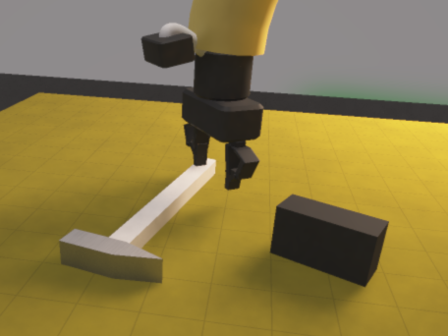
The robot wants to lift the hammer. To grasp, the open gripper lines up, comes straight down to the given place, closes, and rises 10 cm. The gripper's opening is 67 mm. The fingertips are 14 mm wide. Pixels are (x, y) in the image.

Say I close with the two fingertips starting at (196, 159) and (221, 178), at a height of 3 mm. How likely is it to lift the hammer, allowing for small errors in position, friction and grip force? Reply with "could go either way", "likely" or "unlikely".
unlikely
